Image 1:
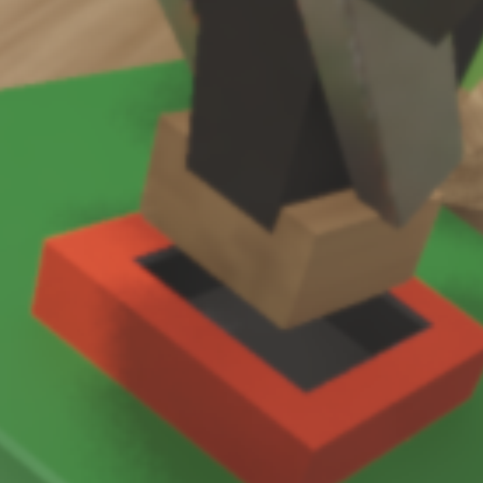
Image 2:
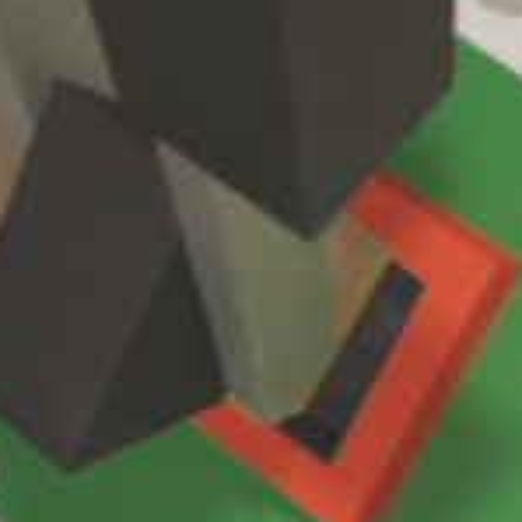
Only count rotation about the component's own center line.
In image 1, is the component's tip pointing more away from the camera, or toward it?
away

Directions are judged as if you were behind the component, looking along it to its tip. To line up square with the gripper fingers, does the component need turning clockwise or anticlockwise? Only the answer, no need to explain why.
anticlockwise
